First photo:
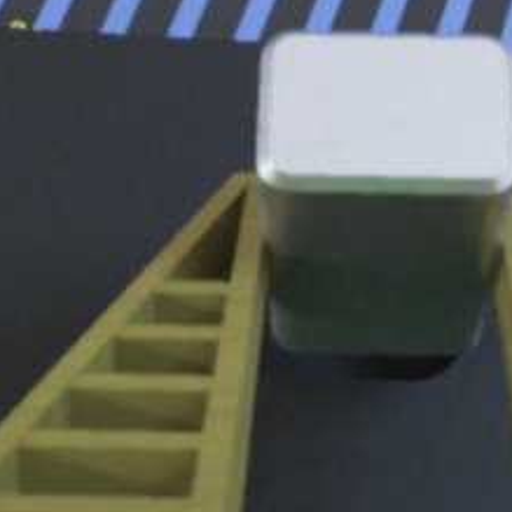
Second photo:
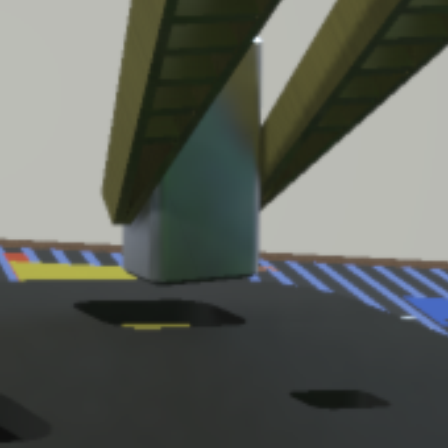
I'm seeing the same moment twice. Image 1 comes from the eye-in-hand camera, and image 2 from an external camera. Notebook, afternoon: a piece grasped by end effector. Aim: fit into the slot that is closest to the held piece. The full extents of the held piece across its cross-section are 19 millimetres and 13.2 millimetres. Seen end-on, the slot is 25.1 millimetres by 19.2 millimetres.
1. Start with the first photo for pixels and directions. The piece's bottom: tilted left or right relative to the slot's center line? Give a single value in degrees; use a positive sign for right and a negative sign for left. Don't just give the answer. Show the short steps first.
Bottom at (376, 289)
30 mm back along its center line: (385, 150)
If it were straight, that would be at (414, 152)
The difference has a component of 28.0 px left
At about 12.98 px/mm, that's 28.0 / 12.98 = 2.2 mm
Its rear end leans asin(2.2 / 30) = 4° that way, so its bottom points right
=> 4
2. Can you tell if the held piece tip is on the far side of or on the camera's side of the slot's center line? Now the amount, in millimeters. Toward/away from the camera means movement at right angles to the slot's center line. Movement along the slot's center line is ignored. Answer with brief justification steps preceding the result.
The first photo: bottom at (376, 289), slot at (337, 282)
The second photo: bottom at (190, 274), slot at (159, 313)
Let g be the gap along the axis, d the offset away from the first photo's camera, and s the offset to the right in the first photo
s ≈ 3.8 mm
In the first photo it looks 0.2 mm out along the axis: 0.36 g + 0.93 d - 0.03 s = 0.2
In the second photo it looks 6.4 mm out along the axis: 0.98 g + 0.19 d + 0.06 s = 6.4
Solving: g = 6.7 mm, d = -2.3 mm
=> 2.3 mm to the camera's side
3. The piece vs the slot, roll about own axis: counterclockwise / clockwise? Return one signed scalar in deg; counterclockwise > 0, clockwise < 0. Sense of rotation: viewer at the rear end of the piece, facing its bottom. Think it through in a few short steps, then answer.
Across its bottom, its midline runs from (284, 287) to (469, 291)
Matched to the slot, that would run from (284, 287) to (469, 291)
So it's rolled about 0°
=> 0
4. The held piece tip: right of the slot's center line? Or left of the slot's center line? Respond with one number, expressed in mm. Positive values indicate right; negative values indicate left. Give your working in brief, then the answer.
Bottom at (376, 289), slot at (337, 282)
Gap along the axis ≈ 6.8 mm
Pushed straight in, it lands at (369, 314)
Its miss has a component of 39.0 px right
Scale that way ≈ 10.33 px/mm
Offset = 39.0 / 10.33 = 3.8 mm
=> 3.8
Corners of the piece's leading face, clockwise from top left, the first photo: (286, 231), (468, 234), (469, 349), (281, 346)
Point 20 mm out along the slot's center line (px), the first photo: (354, 200)
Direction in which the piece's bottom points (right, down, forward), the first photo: [-0.02, 0.46, 0.89]
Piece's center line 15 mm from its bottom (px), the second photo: (191, 179)
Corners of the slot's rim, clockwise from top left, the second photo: (61, 301), (201, 299), (259, 325), (114, 328)
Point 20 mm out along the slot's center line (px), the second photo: (169, 187)
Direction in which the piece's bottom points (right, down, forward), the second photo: [0.00, 0.99, 0.13]
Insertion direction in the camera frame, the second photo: [-0.07, 0.99, 0.11]
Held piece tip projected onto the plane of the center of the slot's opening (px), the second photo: (186, 317)
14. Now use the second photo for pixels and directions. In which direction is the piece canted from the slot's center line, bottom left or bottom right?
Right
